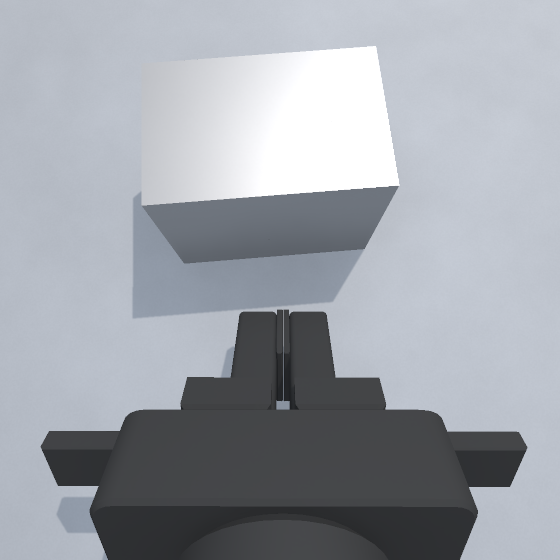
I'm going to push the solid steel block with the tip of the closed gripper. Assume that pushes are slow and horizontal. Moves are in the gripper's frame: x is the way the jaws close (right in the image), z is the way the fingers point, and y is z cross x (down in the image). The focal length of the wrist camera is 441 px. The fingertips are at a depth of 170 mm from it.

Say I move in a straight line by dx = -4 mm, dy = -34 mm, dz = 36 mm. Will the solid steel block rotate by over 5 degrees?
No

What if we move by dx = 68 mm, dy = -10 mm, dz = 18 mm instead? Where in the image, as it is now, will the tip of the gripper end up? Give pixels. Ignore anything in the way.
[450, 286]
